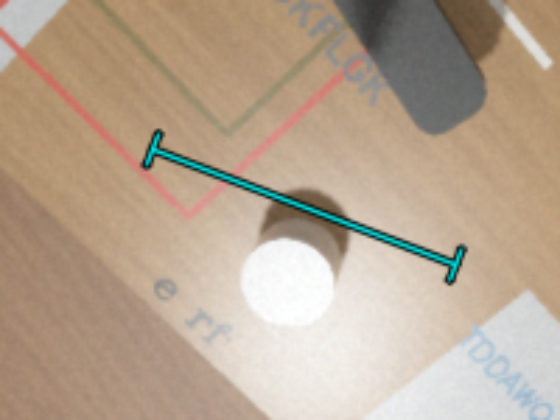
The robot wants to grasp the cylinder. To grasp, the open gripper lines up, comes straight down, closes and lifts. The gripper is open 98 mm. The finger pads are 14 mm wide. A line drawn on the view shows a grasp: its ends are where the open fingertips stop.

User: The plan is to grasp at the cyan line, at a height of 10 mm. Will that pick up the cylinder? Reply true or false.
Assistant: false
